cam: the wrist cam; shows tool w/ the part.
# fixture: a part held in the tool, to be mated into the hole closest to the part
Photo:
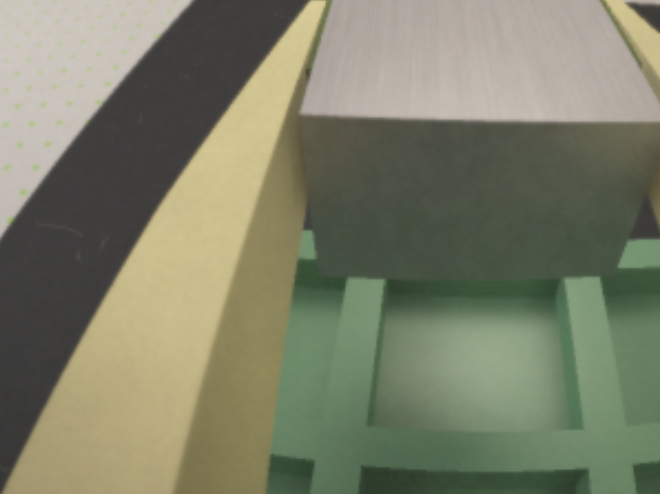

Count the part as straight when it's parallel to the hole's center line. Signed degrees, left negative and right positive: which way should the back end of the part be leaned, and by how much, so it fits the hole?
-2°
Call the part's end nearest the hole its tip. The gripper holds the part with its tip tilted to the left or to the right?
The tip is tilted to the left.
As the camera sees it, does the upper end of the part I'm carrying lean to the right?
Yes
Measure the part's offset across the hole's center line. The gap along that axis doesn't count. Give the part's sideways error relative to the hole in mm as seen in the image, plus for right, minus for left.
-7.2 mm
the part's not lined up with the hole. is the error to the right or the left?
to the left
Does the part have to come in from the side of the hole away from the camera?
No
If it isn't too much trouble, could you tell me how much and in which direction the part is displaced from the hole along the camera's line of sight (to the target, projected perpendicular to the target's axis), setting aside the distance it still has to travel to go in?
3.0 mm toward the camera
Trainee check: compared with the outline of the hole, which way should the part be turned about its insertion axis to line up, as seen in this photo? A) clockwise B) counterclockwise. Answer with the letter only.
A
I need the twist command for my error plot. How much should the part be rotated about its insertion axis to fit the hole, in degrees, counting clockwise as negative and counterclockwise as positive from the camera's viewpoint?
-4°
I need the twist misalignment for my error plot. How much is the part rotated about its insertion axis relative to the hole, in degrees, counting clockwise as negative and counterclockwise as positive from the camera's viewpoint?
4°
